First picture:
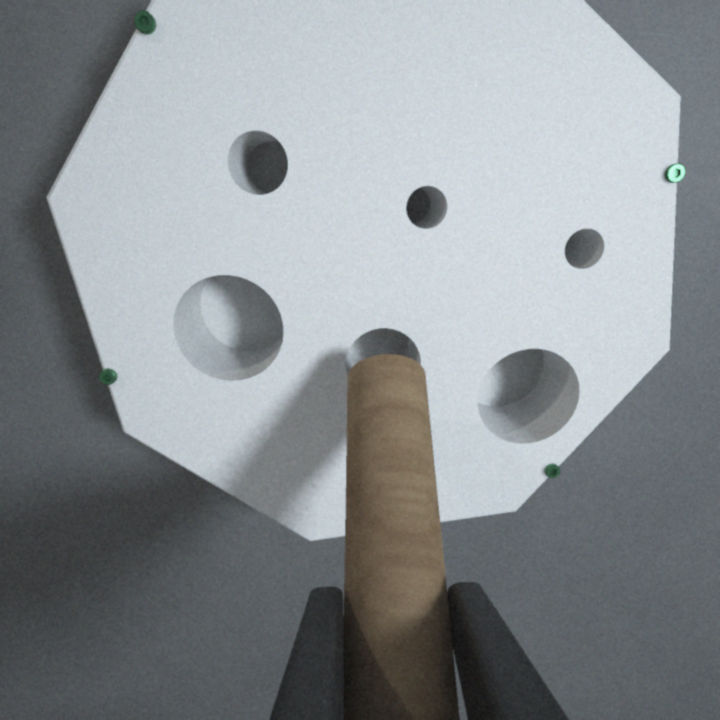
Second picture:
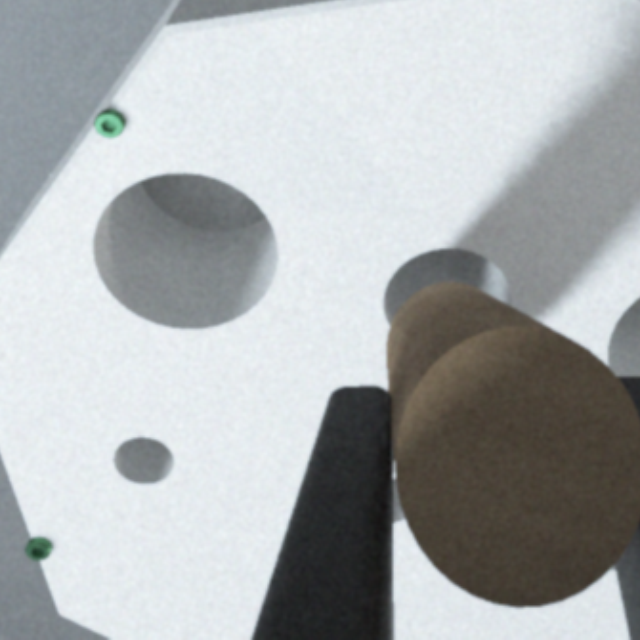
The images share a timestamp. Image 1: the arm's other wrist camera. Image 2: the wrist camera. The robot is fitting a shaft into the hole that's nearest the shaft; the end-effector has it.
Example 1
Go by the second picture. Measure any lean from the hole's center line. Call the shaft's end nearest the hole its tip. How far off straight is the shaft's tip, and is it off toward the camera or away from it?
34°, away from the camera
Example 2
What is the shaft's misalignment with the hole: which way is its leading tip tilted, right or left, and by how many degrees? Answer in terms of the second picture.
Left, 4 degrees
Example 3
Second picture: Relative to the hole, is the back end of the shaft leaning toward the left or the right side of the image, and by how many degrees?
Toward the right side, 4 degrees
